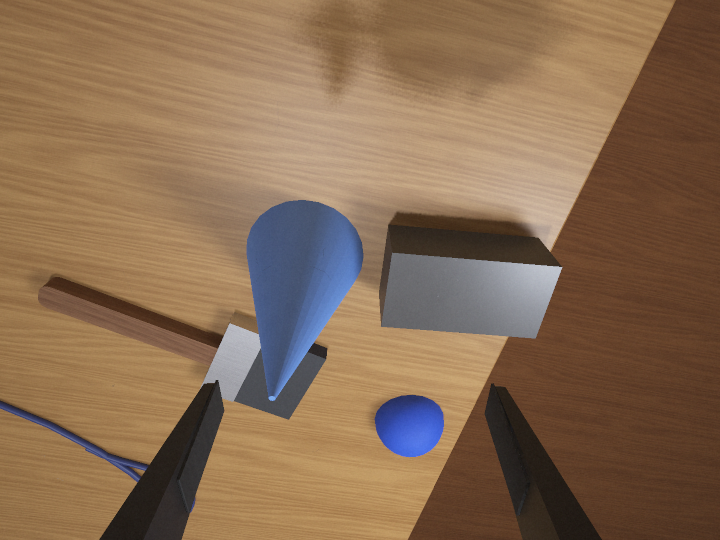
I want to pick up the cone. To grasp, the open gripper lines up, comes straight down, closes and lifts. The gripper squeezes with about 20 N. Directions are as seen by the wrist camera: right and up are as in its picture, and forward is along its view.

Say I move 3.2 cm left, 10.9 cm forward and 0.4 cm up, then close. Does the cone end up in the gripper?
Yes
